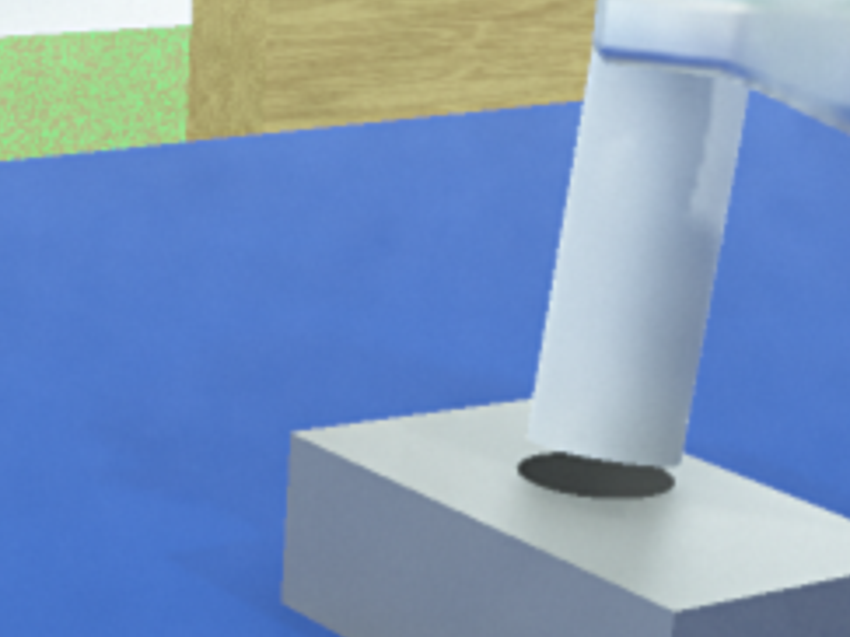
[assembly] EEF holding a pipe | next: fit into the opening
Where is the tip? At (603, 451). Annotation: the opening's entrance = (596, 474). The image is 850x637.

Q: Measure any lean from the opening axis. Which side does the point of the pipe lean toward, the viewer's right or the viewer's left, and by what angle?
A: The viewer's left, 4.2°
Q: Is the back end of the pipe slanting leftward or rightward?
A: It slants rightward.
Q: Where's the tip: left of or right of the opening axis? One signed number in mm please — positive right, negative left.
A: 0.7
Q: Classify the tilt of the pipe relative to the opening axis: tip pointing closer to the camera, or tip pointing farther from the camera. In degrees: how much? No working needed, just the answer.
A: 10.0° closer
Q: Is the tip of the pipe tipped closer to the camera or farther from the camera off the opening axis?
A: Closer
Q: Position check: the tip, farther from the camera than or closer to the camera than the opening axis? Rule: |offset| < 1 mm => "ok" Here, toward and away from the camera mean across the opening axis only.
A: Farther
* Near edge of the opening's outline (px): (593, 498)
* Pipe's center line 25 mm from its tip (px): (633, 279)
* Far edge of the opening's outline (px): (598, 452)
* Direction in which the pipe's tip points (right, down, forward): [-0.16, 0.96, 0.21]
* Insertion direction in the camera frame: [-0.07, 0.92, 0.37]
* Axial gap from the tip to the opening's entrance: 2.8 mm
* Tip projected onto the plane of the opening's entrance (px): (601, 469)
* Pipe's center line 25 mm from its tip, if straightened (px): (620, 281)
